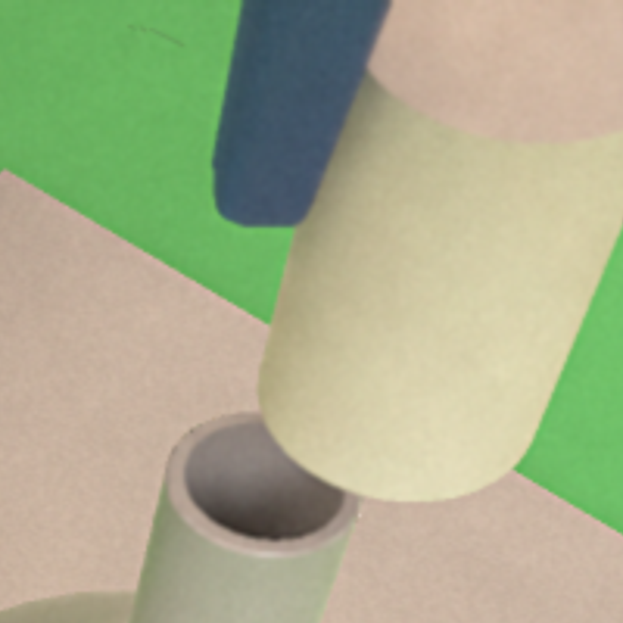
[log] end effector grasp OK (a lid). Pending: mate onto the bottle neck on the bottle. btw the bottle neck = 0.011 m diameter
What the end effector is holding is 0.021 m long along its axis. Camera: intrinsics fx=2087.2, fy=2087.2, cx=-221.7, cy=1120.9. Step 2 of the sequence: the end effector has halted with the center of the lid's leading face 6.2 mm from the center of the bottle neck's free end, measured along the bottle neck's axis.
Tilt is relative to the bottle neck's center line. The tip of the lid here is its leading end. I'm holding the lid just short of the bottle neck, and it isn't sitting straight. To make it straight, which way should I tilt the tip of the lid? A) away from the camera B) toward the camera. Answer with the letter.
B

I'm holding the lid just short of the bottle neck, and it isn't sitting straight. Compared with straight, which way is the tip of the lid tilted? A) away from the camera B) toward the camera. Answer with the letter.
A
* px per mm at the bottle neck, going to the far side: 13.0
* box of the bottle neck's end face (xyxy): [166, 410, 363, 554]
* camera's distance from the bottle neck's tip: 12.5 cm
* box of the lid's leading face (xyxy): [256, 303, 535, 505]
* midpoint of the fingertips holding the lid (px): [458, 193]
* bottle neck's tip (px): [264, 480]
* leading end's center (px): [395, 401]
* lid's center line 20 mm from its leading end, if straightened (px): [519, 51]
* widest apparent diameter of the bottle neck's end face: 200 px
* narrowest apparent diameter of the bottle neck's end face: 142 px
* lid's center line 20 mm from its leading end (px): [509, 58]
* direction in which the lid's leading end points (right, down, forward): [0.01, 0.45, 0.89]
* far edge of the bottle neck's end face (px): [287, 414]

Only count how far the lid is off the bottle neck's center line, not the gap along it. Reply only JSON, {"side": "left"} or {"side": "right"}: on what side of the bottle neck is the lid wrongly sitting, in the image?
{"side": "right"}
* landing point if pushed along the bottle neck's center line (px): [364, 488]
